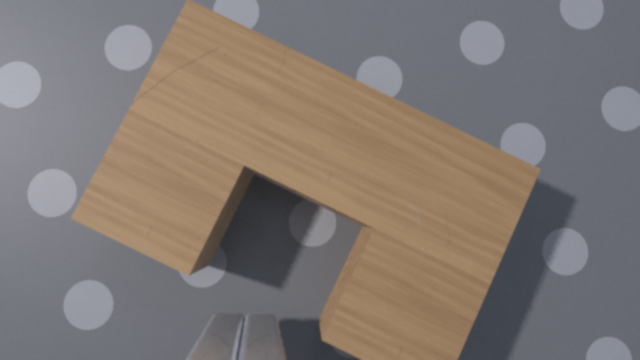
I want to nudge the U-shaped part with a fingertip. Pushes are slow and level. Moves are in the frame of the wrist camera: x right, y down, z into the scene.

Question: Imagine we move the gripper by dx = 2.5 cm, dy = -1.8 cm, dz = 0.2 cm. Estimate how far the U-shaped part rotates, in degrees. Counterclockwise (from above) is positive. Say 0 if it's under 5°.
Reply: 23

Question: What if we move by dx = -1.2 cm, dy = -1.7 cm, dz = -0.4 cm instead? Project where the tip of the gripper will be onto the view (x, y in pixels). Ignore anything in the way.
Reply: (176, 242)

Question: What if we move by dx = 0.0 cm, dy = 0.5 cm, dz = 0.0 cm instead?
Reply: (246, 355)
